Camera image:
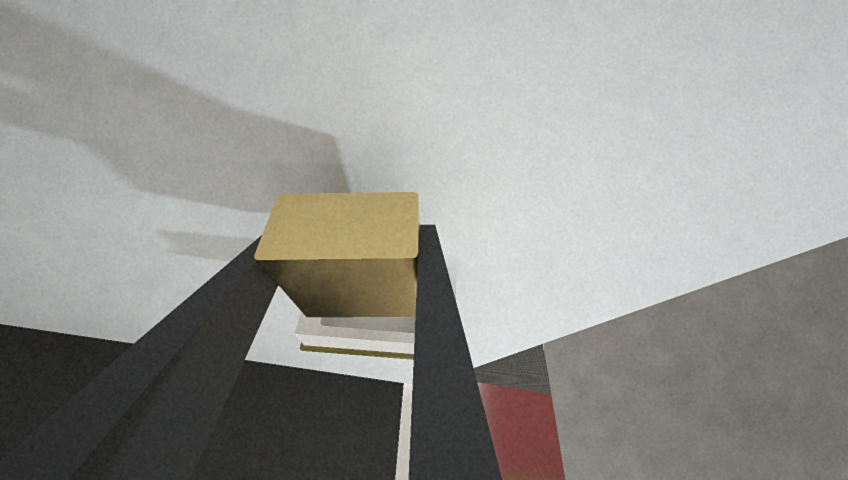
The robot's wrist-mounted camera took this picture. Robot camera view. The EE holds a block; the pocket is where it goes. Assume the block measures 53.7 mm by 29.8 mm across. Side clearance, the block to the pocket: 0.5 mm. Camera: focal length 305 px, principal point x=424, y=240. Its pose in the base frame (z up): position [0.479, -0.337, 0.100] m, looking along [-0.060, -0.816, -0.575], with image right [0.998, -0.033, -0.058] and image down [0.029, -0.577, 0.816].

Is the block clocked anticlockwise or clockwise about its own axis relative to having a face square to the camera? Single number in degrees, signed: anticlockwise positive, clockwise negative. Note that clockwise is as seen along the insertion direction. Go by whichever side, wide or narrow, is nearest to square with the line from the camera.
-24

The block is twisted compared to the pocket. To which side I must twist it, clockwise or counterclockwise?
Clockwise

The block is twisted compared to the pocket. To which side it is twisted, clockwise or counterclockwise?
Counterclockwise

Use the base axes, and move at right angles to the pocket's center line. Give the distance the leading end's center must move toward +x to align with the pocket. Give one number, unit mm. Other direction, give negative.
-0.2

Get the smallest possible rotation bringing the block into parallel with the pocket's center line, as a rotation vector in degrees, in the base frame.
[1, 0, -5]

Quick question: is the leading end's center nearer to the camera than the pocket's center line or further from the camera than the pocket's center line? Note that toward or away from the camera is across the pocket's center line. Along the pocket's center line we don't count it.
Nearer

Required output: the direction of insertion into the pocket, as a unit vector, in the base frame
[-0.11, -0.99, 0.00]

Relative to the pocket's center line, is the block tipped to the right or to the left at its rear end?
Left

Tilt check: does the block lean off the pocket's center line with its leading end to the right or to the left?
Right

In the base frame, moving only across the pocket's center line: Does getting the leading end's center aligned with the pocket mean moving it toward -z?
Yes

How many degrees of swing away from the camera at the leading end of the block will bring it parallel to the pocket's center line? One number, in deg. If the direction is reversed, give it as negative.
2

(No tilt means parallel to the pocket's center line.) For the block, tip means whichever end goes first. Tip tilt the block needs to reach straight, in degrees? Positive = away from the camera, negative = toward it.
+2°

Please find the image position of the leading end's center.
x=366, y=287

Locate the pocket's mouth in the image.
x=372, y=303

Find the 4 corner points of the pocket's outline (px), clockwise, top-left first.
x=332, y=276, x=420, y=284, x=416, y=333, x=319, y=325

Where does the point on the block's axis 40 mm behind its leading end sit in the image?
x=347, y=238

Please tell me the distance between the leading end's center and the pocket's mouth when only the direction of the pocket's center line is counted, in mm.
35.2 mm

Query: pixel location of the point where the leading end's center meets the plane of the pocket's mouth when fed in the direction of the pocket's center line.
x=371, y=314

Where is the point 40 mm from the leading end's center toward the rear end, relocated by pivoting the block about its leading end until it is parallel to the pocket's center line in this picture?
x=357, y=240
